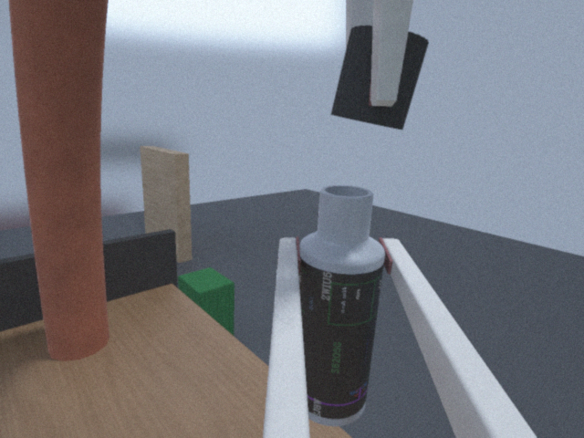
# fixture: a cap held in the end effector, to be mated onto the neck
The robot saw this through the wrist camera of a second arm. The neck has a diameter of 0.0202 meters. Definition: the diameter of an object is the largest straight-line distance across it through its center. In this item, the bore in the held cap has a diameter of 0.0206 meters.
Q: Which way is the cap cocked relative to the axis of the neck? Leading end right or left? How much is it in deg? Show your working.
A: Leading end at (366, 122)
10 mm back along its center line: (373, 93)
If it were straight, that would be at (369, 93)
The difference has a component of 4.7 px right
At about 2.87 px/mm, that's 4.7 / 2.87 = 1.6 mm
Its rear end leans asin(1.6 / 10) = 9° that way, so its leading end points left
Answer: left, 9°

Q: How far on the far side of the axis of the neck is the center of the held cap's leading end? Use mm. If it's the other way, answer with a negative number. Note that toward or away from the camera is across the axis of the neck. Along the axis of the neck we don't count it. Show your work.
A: Leading end at (366, 122), neck at (346, 190)
Gap along the axis ≈ 25.4 mm
Pushed straight on, it lands at (359, 189)
Its miss has a component of 2.3 px farther from the camera
Scale that way ≈ 0.6 px/mm
Offset = 2.3 / 0.6 = 3.8 mm
Answer: +3.8

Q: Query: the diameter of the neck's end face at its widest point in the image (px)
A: 51 px

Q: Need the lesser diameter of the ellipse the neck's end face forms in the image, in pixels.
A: 12 px

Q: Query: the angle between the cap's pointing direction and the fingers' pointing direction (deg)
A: 11°

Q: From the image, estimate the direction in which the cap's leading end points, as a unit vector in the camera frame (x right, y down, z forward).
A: [-0.20, 0.93, 0.30]

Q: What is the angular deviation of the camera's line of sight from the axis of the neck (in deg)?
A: 76°

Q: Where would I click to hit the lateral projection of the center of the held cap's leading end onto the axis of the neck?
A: (352, 122)
